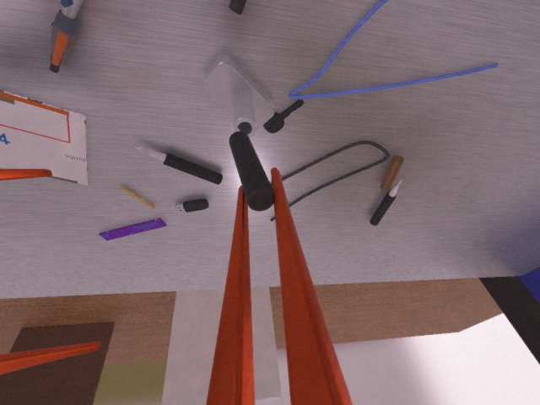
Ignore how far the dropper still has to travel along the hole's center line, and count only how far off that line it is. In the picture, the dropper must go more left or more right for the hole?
More right
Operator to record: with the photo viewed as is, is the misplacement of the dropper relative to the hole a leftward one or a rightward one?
Leftward
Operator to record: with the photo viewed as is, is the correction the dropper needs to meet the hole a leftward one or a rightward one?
Rightward
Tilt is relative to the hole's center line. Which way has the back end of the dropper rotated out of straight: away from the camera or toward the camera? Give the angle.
Toward the camera, 9.6°
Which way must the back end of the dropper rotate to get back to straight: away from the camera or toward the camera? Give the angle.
Away from the camera, 9.6°
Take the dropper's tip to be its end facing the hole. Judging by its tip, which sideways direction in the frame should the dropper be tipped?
Right
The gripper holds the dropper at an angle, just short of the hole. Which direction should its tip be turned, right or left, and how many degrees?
Right, 7.8 degrees
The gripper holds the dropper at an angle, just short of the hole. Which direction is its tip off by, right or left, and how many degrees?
Left, 7.8 degrees
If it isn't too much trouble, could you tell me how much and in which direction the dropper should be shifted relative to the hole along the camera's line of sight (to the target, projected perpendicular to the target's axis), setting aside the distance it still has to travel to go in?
6 mm away from the camera
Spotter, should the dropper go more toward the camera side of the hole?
No
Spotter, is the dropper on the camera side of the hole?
Yes
